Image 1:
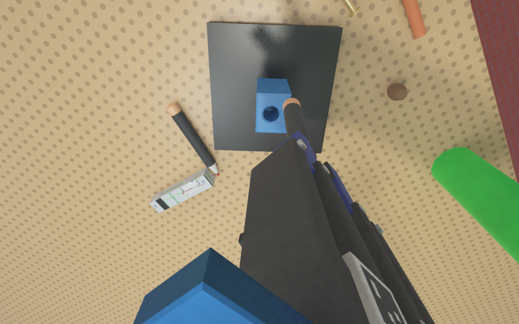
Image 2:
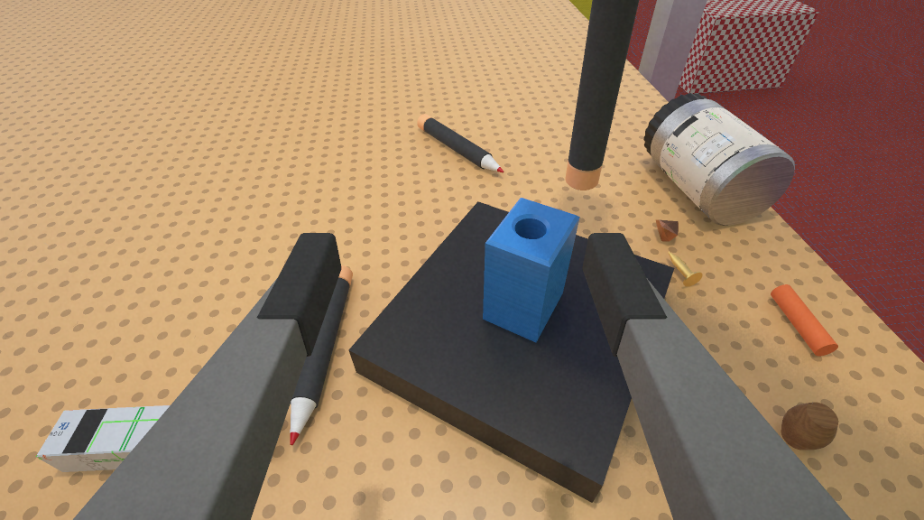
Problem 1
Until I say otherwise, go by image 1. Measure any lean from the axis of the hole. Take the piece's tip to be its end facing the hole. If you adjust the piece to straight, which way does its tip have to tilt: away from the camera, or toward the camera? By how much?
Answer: Away from the camera, 3.4 degrees

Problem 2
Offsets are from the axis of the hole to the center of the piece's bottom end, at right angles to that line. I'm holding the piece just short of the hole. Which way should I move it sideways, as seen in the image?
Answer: Left.

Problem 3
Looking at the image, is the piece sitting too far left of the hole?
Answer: No

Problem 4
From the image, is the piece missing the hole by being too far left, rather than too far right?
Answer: No

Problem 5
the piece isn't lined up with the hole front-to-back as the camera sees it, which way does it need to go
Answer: back, away from the camera
